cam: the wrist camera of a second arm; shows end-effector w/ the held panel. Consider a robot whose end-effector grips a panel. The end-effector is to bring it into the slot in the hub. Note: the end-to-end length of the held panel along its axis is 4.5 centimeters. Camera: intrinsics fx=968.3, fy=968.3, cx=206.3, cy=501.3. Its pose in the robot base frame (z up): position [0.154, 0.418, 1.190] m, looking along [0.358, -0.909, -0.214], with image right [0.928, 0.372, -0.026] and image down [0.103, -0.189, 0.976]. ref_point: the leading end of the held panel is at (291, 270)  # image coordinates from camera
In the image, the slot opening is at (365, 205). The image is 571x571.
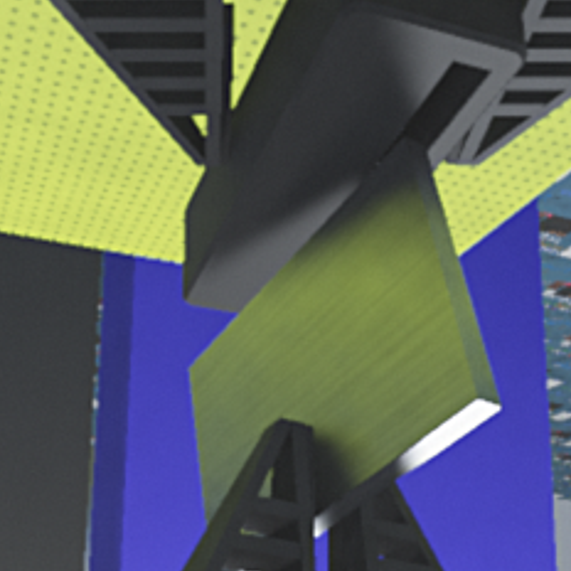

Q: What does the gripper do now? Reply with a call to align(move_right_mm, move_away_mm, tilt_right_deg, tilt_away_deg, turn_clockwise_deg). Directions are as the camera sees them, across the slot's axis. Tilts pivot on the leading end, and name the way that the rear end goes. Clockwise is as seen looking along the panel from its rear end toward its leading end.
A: align(12.0, -7.8, -7, 8, -15)
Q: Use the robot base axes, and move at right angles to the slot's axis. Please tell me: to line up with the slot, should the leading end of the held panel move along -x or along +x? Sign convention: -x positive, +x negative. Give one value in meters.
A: -0.007
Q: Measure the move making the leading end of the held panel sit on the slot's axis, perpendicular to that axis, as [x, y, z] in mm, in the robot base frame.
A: [6.6, 12.7, -1.3]
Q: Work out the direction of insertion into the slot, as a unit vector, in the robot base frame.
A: [0.03, -0.12, -0.99]
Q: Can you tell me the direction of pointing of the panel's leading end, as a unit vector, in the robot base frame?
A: [-0.01, -0.30, -0.95]
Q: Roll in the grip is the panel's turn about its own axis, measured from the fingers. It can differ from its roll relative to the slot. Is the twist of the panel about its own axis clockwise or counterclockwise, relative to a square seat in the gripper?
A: Clockwise
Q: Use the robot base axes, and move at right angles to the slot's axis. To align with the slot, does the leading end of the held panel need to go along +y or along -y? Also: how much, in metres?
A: 0.013 m +y
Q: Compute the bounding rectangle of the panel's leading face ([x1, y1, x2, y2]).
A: [188, 134, 425, 372]
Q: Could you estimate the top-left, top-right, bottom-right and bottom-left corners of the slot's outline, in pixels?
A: (453, 61), (490, 71), (305, 304), (277, 299)
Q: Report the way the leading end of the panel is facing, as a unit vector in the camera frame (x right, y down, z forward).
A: [-0.10, -0.87, 0.48]
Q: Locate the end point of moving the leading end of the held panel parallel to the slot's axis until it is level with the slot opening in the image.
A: (291, 240)
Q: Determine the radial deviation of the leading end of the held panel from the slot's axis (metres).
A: 0.014
